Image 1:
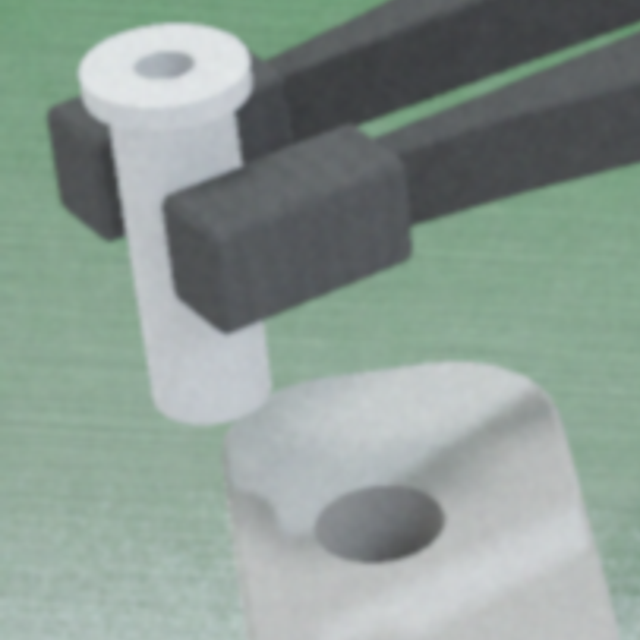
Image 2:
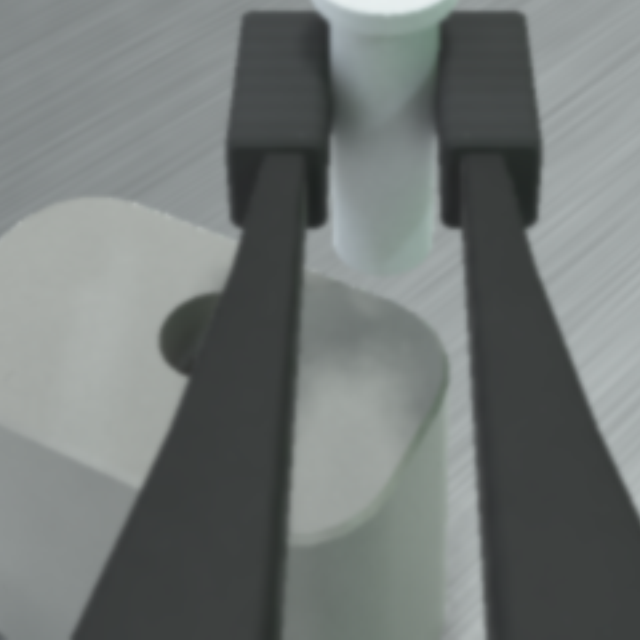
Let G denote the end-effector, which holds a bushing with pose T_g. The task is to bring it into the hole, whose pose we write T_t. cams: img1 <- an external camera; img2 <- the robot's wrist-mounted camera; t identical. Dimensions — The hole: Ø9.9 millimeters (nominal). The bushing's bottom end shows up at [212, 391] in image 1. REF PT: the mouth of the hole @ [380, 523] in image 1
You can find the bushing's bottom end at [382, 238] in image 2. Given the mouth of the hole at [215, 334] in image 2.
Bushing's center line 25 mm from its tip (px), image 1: [171, 111]
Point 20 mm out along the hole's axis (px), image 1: [356, 309]
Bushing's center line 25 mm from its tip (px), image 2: [384, 9]
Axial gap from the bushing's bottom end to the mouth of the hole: 7 mm
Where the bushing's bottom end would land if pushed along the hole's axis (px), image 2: [383, 292]
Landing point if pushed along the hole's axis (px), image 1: [222, 459]
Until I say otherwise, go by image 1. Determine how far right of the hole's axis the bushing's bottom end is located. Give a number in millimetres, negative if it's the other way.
-11
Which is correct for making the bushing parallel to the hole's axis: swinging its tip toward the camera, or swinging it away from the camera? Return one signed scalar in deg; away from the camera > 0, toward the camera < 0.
1
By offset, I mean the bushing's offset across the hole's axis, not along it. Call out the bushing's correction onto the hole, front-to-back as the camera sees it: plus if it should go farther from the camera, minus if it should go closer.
-11 mm
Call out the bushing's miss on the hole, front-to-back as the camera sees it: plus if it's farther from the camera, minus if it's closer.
+11 mm
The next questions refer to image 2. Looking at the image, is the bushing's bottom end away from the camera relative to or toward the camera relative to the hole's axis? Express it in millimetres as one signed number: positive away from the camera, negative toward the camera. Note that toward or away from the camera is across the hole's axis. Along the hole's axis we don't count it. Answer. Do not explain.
3
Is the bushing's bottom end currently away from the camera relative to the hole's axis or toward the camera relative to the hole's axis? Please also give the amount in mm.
Away, 3 mm
